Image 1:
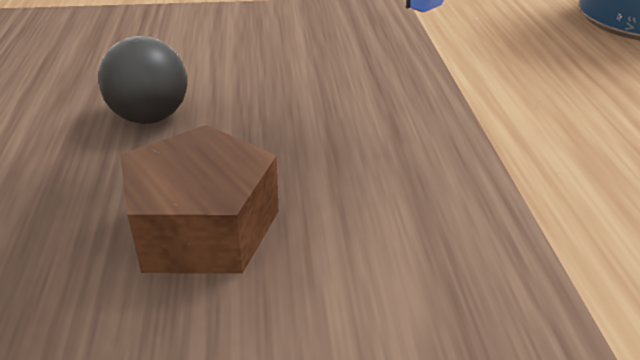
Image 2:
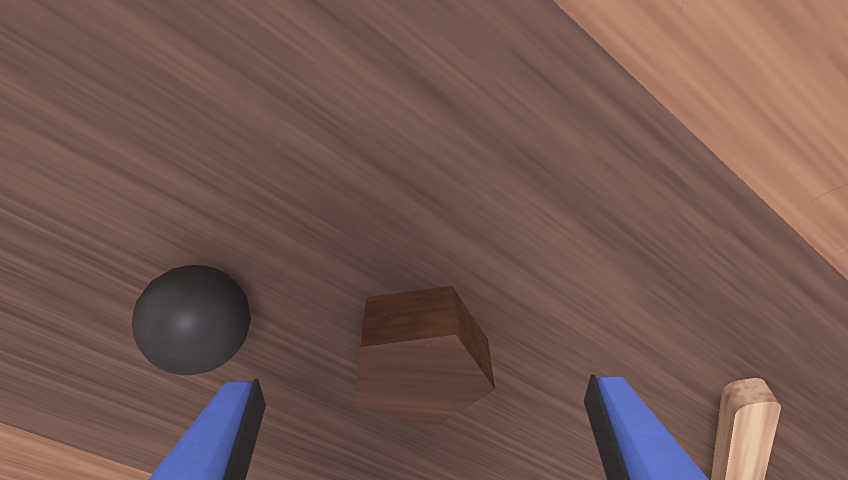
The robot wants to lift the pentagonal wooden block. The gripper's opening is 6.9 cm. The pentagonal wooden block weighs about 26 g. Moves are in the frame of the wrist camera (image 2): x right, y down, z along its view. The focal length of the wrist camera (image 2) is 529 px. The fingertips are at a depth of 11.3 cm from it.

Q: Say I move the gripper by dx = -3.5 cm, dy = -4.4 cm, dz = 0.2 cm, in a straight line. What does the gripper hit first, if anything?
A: Nothing

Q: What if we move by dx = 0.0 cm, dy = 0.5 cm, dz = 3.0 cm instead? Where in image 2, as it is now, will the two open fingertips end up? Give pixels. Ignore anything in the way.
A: (296, 377) and (552, 374)

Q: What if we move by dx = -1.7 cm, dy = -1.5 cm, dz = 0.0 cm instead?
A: (182, 321) and (507, 317)

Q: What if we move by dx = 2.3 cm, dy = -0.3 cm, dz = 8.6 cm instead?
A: (393, 318) and (576, 316)
